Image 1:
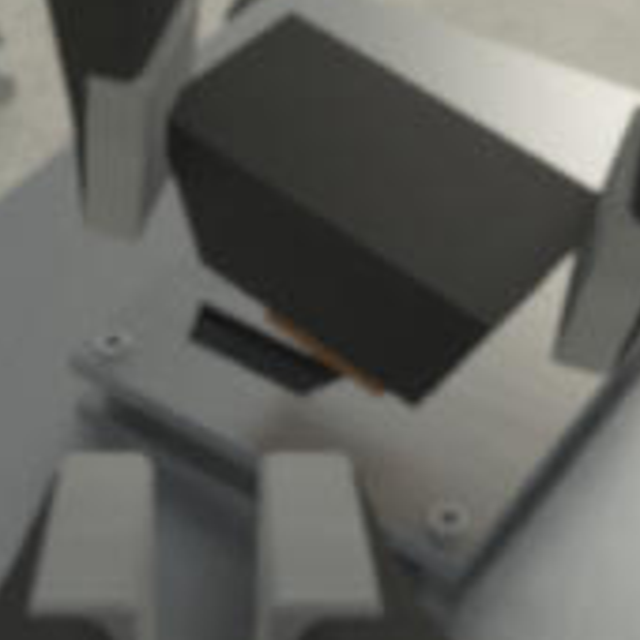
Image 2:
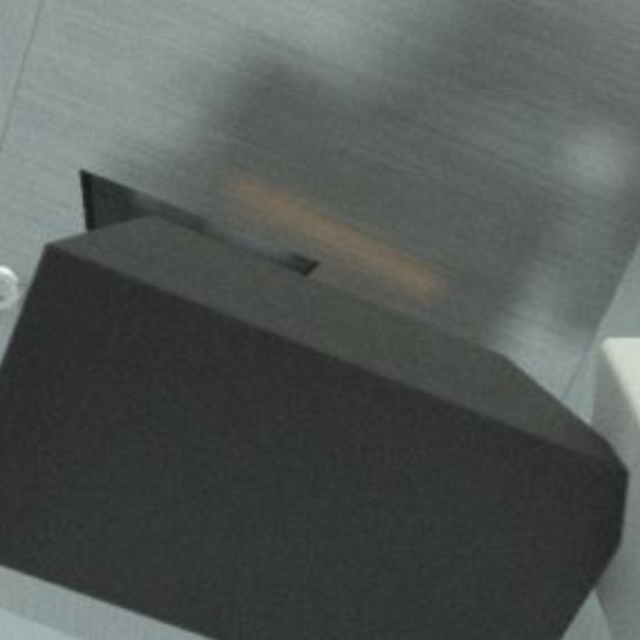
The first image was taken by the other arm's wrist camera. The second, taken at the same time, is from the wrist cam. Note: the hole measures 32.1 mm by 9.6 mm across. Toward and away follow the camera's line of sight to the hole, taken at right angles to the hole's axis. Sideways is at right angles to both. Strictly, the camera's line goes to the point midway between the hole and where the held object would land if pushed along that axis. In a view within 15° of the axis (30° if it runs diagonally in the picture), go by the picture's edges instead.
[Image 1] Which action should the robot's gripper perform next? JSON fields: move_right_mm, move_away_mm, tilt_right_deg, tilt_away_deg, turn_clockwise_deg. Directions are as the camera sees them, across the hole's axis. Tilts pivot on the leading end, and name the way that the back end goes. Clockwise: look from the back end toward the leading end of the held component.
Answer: {"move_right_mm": -12.9, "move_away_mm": 9.1, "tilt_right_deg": -7, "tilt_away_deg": 5, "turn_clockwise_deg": -3}
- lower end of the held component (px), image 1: (337,345)
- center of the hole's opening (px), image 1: (259,352)
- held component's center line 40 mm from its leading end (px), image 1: (382,159)
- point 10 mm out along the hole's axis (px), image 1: (259,309)
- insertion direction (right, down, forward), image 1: [0.03, 0.66, 0.75]
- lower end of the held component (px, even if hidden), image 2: (291,330)
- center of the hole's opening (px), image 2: (187,249)
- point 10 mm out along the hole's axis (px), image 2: (170,275)
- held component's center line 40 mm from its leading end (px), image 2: (291,509)
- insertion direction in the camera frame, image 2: [0.13, -0.36, 0.92]
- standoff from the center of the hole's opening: 11.0 mm
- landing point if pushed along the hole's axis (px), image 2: (303,299)
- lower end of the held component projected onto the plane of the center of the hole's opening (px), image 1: (334,392)

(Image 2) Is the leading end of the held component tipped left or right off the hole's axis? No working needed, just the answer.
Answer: left

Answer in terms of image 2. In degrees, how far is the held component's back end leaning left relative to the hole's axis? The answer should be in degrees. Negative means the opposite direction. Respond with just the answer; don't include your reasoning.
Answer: -8.1
